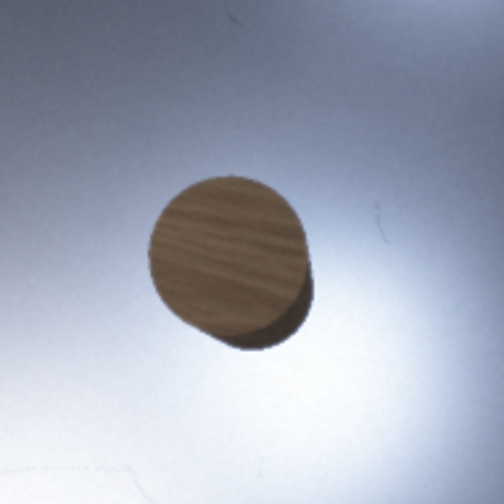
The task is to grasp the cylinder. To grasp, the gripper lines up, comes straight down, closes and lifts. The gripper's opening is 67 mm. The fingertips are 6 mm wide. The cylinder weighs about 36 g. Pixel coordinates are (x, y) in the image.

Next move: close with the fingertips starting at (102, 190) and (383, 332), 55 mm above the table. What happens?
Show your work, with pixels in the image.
Way in: clear.
The fingers overlap it by 26 mm from their tips.
Width at the pads: 30 mm
Once gripped, the pads press on it head-on.
Weight: about 36 g
Center of mass: (242, 274), 2 mm horizontally from the middle of where it's gripped
The pads can hold that.
Answer: It's held firmly, and lifts cleanly.
